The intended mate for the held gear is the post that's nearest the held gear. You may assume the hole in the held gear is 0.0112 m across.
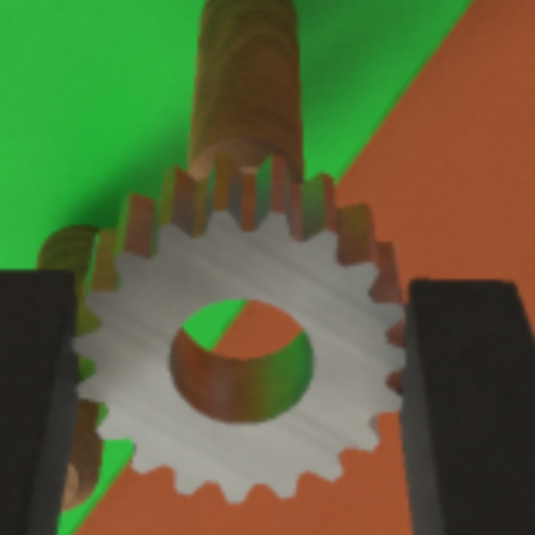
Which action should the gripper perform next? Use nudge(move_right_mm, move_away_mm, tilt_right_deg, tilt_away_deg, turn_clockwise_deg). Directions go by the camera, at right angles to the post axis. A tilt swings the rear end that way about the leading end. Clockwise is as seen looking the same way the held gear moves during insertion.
nudge(0.0, 0.0, 0, 0, 0)
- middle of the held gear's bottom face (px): [243, 299]
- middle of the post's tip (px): [245, 201]
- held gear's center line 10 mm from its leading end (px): [241, 361]
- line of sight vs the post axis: 25.5 degrees
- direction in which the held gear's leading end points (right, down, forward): [0.01, -0.52, 0.85]
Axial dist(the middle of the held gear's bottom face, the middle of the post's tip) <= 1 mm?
no
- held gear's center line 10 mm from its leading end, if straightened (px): [241, 361]
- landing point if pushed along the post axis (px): [245, 201]
